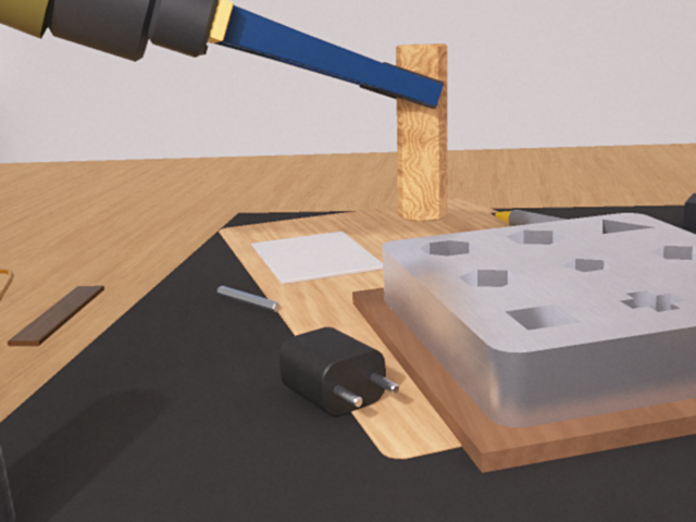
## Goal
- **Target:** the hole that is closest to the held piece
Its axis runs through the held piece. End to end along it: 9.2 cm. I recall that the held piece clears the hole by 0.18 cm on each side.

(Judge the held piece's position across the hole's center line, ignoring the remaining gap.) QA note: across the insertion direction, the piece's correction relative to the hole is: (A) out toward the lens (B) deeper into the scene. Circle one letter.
A
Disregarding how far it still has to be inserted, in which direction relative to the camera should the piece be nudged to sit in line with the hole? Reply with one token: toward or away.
toward
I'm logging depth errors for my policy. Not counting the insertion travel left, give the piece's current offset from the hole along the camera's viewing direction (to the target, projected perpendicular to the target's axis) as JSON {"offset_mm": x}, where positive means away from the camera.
{"offset_mm": 6.6}
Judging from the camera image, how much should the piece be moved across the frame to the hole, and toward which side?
13.4 mm toward the right
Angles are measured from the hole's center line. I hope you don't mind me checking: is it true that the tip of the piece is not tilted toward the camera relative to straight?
No
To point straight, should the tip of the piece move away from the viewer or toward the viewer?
away
